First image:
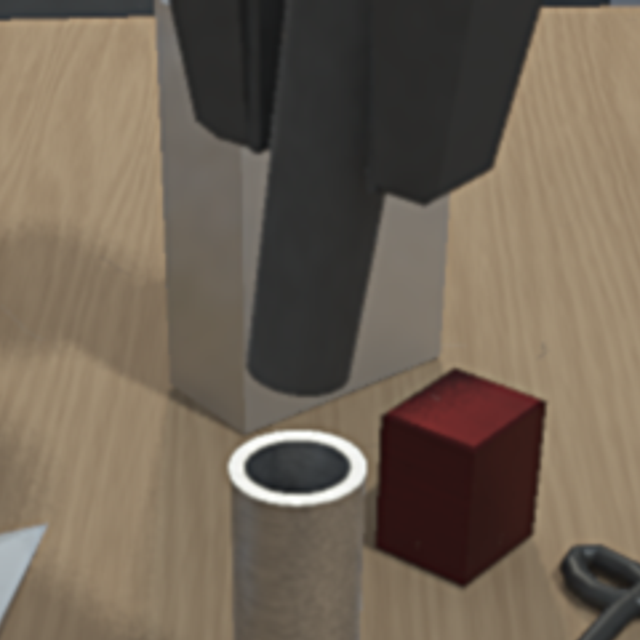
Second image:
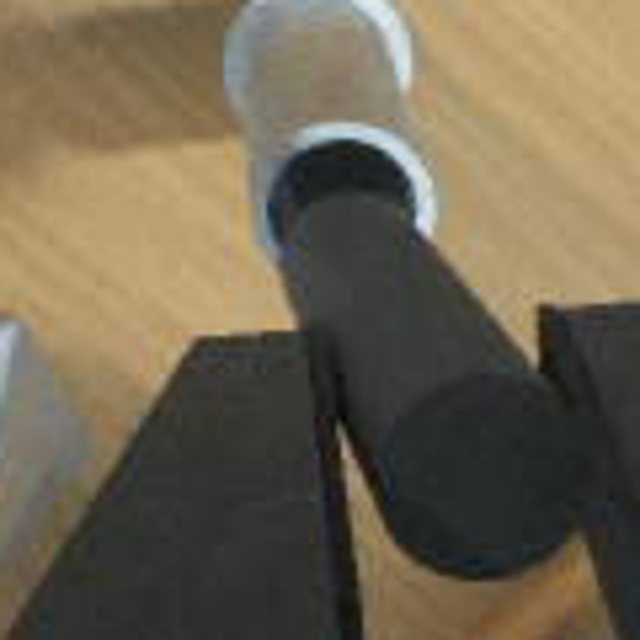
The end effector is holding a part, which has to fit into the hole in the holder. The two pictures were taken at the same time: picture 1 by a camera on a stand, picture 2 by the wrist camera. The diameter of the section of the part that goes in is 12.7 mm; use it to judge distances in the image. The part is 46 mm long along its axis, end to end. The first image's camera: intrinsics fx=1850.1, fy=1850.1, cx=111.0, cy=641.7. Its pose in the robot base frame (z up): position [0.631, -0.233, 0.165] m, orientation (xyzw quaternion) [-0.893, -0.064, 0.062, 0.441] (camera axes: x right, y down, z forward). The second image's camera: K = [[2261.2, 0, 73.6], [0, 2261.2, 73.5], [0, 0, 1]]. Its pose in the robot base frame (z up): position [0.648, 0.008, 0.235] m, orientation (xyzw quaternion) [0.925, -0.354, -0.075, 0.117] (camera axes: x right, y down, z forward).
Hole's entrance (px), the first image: (297, 466)
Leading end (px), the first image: (298, 368)
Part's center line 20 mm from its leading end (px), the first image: (323, 206)
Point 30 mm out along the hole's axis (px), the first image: (299, 227)
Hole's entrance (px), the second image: (342, 210)
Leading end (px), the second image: (351, 263)
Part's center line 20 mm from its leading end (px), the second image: (400, 342)
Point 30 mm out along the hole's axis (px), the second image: (365, 344)
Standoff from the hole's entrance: 12.9 mm
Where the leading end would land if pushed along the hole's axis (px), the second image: (342, 210)
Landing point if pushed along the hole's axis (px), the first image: (297, 466)
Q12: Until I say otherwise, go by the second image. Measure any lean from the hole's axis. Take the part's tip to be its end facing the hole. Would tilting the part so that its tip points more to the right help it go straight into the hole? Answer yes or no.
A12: yes
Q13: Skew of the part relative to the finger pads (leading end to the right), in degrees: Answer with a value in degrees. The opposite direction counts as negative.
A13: -7
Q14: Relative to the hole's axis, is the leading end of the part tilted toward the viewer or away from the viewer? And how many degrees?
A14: Away, 3°
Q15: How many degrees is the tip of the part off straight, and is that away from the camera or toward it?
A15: 3°, away from the camera
